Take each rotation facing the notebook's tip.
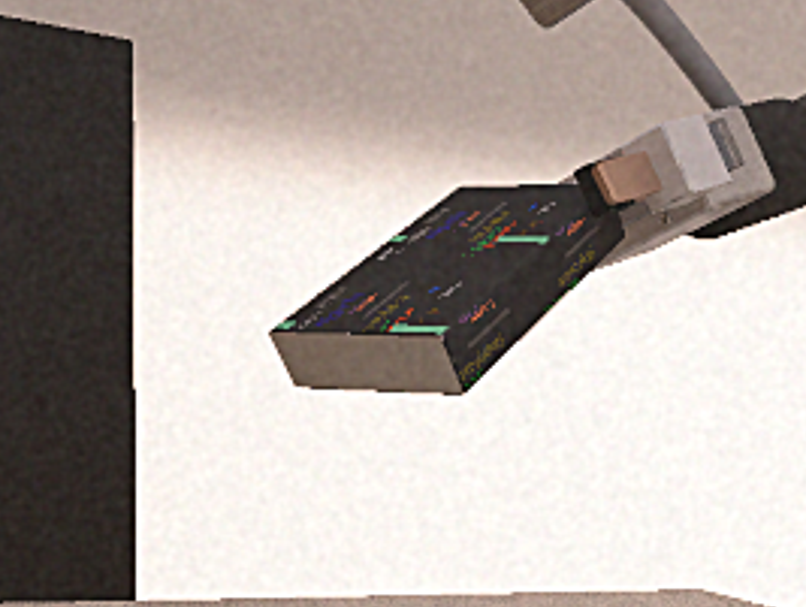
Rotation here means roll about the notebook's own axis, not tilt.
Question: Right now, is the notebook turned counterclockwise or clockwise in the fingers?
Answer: clockwise
